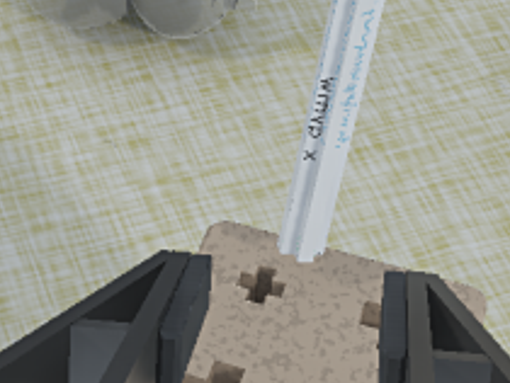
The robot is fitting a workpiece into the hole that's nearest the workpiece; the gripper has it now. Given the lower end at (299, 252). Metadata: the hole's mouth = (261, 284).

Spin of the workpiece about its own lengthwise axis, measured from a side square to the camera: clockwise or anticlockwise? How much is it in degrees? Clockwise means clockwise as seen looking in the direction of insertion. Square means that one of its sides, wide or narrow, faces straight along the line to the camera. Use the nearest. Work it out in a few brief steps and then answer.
Across its lower end, its midline runs from (281, 251) to (317, 253)
Square to the camera, that would run from (280, 248) to (318, 256)
So it's rolled about 20° anticlockwise
=> 20 deg anticlockwise

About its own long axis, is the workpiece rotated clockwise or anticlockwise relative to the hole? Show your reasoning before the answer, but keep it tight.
Across its lower end, its midline runs from (281, 251) to (317, 253)
Matched to the hole, that would run from (281, 247) to (317, 257)
So it's rolled about 26° anticlockwise
=> anticlockwise

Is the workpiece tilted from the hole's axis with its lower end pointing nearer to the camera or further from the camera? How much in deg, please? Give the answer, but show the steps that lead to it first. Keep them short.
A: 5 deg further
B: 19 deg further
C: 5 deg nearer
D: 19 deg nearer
Lower end at (299, 252)
30 mm back along its center line: (335, 95)
If it were straight, that would be at (316, 129)
The difference has a component of 44.4 px further from the camera
At about 4.5 px/mm, that's 44.4 / 4.5 = 9.9 mm
Its rear end leans asin(9.9 / 30) = 19° that way, so its lower end points nearer to the camera
=> D

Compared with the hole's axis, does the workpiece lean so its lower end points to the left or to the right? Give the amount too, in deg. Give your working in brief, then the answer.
Lower end at (299, 252)
30 mm back along its center line: (335, 95)
If it were straight, that would be at (316, 129)
The difference has a component of 16.5 px to the right
At about 6.35 px/mm, that's 16.5 / 6.35 = 2.6 mm
Its rear end leans asin(2.6 / 30) = 5° that way, so its lower end points to the left
=> 5 deg left

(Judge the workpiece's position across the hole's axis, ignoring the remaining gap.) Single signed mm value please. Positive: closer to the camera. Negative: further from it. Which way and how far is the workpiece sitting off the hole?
-3.3

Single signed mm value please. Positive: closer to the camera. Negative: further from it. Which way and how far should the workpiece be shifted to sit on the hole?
3.3

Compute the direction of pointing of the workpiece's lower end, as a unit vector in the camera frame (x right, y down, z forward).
[-0.19, 0.83, 0.53]

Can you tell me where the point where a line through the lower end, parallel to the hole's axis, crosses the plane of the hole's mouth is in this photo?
(296, 273)

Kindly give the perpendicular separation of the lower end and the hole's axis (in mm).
6.7
